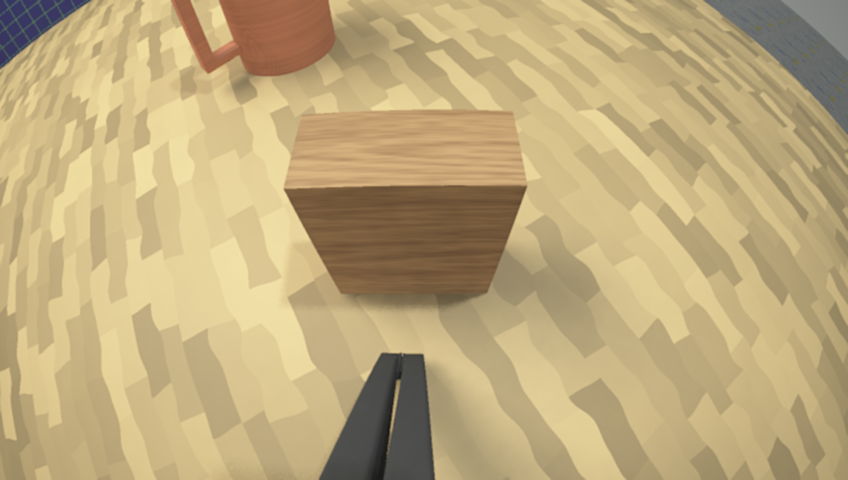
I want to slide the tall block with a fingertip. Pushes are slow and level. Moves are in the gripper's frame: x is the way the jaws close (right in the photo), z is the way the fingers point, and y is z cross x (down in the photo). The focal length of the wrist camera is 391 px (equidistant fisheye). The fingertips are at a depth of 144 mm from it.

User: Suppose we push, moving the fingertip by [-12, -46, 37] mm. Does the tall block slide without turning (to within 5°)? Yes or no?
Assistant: No

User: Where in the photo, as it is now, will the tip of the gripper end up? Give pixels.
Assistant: [380, 221]

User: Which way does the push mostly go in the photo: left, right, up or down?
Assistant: up
